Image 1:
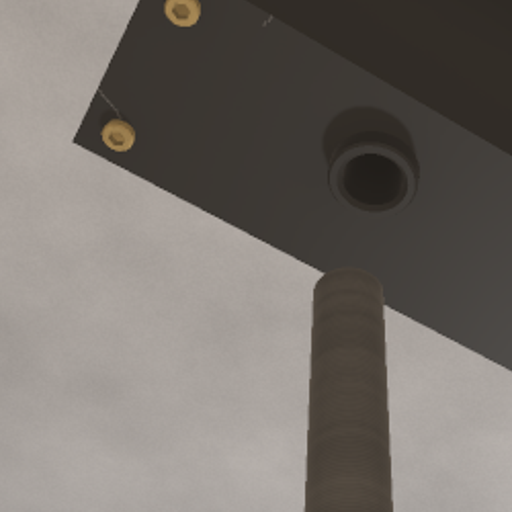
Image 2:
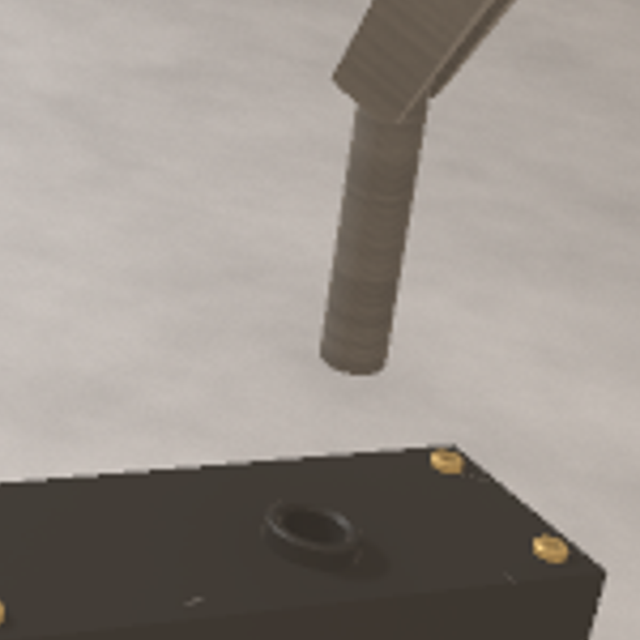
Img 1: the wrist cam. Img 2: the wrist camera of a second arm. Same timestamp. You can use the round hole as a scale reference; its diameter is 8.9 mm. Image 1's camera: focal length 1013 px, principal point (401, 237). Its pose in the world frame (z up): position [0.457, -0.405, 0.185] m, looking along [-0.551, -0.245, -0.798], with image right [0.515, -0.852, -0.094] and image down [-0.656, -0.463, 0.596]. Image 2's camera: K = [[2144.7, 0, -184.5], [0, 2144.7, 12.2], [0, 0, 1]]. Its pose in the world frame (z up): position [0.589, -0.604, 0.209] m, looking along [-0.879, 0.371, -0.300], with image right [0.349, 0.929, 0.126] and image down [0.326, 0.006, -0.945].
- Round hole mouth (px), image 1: (372, 182)
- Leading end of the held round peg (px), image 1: (348, 294)
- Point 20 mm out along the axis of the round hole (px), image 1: (353, 269)
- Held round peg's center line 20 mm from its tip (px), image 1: (348, 415)
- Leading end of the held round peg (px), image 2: (352, 357)
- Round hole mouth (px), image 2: (315, 523)
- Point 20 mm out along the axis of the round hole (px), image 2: (345, 391)
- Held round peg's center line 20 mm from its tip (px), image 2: (373, 224)
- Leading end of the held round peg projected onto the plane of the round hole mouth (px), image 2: (315, 523)
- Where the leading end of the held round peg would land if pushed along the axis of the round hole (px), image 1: (372, 182)
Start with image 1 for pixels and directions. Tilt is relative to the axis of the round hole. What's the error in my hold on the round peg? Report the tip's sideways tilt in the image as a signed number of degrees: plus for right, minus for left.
-8°
